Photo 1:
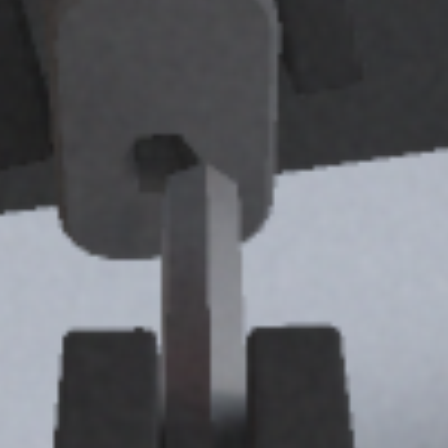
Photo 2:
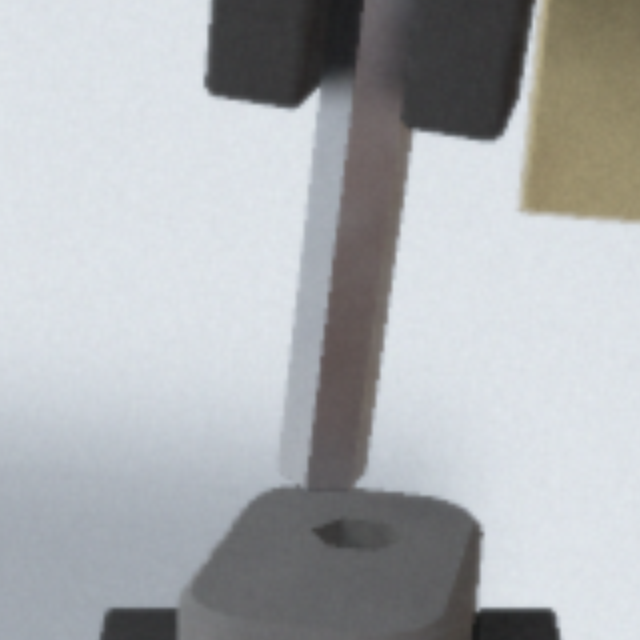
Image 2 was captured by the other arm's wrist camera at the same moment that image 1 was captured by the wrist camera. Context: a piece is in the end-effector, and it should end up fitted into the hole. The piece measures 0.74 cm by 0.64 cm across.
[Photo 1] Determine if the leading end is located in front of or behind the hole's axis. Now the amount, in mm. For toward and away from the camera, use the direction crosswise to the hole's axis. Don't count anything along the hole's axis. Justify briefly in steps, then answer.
Photo 1: leading end at [200, 194], hole at [159, 164]
Photo 2: leading end at [320, 476], hole at [357, 534]
Let g be the gap along the axis, d the offset away from photo 1's camera, and s the offset to the right in photo 1
s ≈ 3.3 mm
In photo 1 it looks 3.3 mm out along the axis: 0.62 g + 0.79 d - 0.01 s = 3.3
In photo 2 it looks 4.6 mm out along the axis: 0.94 g + 0.35 d + 0.02 s = 4.6
Solving: g = 4.6 mm, d = 0.6 mm
Final answer: 0.6 mm behind
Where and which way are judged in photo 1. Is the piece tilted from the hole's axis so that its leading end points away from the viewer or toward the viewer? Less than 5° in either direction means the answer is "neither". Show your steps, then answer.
If it were straight, the piece would be seen about 39° from end-on
It's seen about 32° from end-on
Its tail end leans 39 - 32 = 7° toward the viewer, so its leading end points away from the viewer
Final answer: away
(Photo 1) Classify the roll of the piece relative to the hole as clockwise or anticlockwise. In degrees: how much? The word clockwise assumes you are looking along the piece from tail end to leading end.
21° anticlockwise
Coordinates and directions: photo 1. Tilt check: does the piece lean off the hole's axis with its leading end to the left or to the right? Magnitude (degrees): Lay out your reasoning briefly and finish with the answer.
Leading end at [200, 194]
30 mm back along its center line: [202, 398]
If it were straight, that would be at [238, 428]
The difference has a component of 30.6 px to the left
At about 12.63 px/mm, that's 30.6 / 12.63 = 2.4 mm
Its tail end leans asin(2.4 / 30) = 5° that way, so its leading end points to the right
Final answer: 5° right
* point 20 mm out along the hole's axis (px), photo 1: [179, 307]
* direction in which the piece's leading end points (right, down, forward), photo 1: [-0.02, -0.56, 0.83]
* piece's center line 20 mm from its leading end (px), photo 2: [350, 241]
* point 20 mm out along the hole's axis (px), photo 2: [371, 294]
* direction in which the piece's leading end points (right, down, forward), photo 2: [-0.12, 0.88, 0.47]
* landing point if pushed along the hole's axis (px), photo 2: [318, 529]
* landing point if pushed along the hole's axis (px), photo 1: [195, 163]
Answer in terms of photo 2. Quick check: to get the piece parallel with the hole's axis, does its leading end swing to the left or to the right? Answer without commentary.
right
